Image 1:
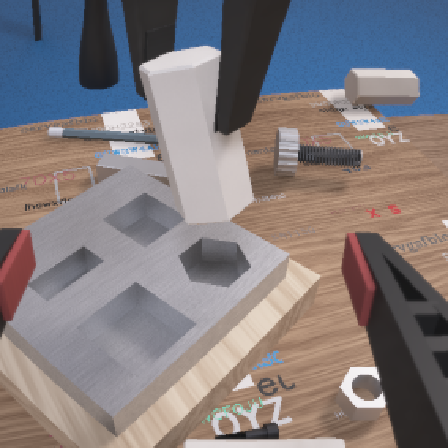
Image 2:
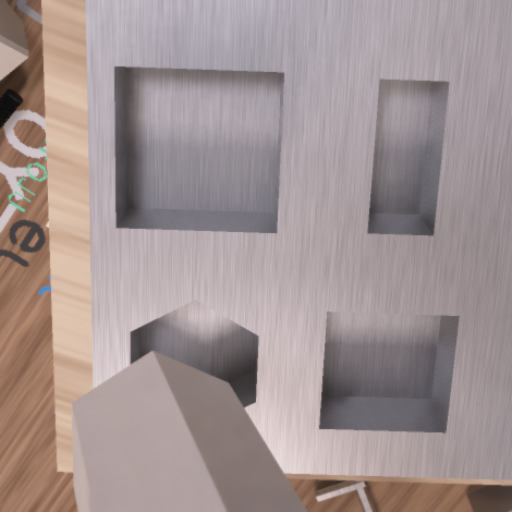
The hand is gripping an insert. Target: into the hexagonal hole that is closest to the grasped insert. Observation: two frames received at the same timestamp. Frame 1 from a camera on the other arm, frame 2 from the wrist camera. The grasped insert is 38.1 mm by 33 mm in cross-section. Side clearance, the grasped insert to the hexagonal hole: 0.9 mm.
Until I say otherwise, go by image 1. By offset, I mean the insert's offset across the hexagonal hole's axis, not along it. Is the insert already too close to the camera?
Yes
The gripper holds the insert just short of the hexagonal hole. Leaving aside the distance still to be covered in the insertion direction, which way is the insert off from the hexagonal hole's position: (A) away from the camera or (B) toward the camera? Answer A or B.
B
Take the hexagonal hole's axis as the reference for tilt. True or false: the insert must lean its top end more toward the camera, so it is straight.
True
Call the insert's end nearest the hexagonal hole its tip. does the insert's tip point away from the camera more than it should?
no
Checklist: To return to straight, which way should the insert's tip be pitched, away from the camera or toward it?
The tip should be pitched 10° away from the camera.
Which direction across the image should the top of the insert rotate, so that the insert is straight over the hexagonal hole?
Right
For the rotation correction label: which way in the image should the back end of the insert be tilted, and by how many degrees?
Right, 15°
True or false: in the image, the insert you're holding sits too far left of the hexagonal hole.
True
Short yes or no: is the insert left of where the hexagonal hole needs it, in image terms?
Yes
